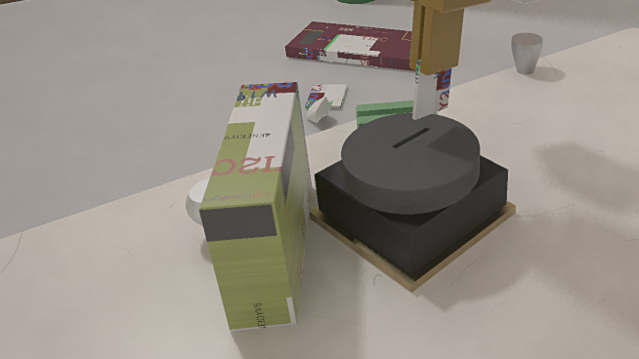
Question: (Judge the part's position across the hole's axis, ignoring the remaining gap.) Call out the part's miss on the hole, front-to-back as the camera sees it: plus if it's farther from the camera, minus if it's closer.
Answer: +5.9 mm
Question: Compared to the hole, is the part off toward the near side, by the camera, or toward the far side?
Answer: Toward the far side, 5.9 mm.
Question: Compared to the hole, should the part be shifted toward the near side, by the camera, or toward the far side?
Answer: Toward the near side, 5.9 mm.
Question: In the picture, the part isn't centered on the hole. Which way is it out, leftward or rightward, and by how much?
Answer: Rightward, 10.1 mm
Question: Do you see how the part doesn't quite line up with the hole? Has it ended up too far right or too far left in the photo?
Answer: It's ended up too far right.
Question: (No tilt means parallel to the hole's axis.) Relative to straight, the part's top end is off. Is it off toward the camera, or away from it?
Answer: away
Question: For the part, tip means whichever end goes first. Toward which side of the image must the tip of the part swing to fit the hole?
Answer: Right
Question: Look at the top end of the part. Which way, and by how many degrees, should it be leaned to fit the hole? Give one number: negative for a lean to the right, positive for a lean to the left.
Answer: +6°
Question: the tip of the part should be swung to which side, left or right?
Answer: right
